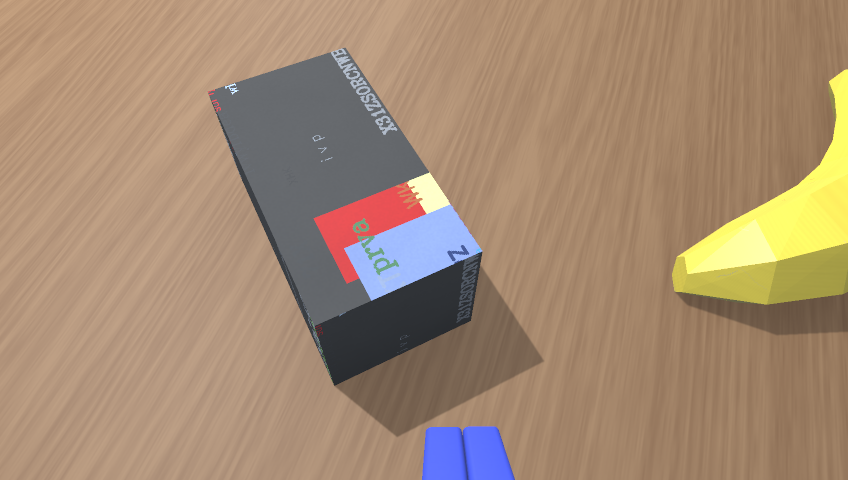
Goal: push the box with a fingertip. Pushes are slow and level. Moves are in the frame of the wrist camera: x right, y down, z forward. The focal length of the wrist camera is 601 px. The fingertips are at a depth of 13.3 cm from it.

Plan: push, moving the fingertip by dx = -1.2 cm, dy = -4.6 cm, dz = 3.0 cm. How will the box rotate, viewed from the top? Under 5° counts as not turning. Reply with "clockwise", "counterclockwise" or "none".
counterclockwise
